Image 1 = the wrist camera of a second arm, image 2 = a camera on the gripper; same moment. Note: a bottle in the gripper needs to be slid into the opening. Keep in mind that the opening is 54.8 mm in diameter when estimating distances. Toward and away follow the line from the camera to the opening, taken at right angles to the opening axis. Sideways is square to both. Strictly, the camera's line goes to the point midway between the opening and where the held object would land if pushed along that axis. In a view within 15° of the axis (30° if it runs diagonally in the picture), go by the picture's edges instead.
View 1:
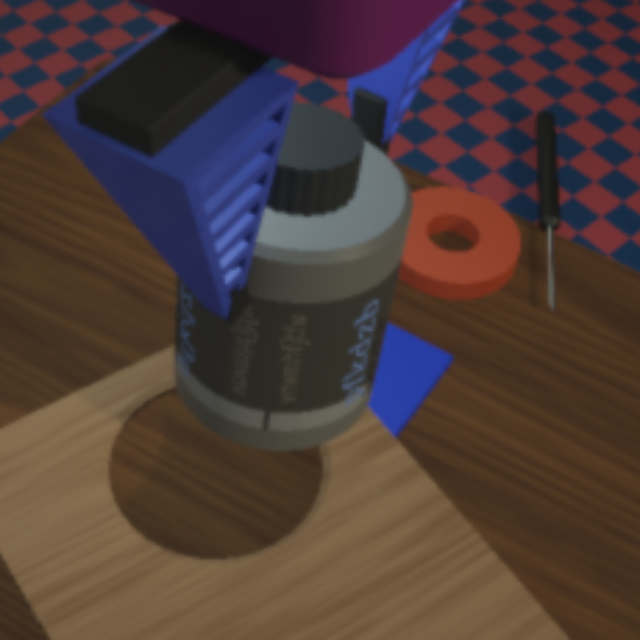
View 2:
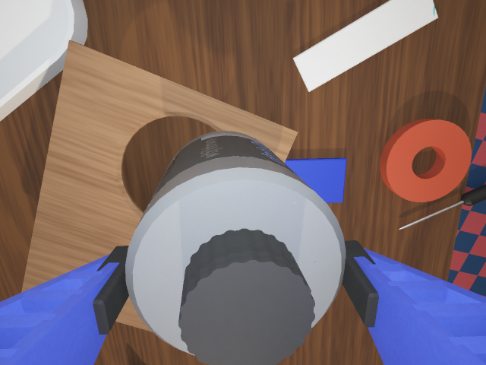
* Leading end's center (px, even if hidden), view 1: [273, 378]
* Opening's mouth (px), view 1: [215, 461]
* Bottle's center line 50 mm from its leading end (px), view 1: [292, 225]
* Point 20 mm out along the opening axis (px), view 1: [213, 415]
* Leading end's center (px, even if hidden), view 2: [225, 189]
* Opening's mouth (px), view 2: [179, 176]
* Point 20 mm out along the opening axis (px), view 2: [169, 190]
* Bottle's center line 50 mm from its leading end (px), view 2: [236, 250]
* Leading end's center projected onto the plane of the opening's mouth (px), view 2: [226, 180]
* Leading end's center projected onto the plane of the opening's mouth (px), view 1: [271, 409]

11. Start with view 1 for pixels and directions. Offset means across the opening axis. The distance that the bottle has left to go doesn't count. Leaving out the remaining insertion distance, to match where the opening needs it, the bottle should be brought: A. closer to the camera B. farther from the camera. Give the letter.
A

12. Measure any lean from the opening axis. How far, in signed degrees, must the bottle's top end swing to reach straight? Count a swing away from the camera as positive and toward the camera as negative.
-5°

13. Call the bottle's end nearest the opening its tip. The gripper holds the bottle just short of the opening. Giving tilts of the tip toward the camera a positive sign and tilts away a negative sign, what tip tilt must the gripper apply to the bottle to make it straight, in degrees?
-5°

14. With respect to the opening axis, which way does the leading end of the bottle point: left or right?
Left

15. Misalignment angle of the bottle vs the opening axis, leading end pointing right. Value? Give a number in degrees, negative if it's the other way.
-3
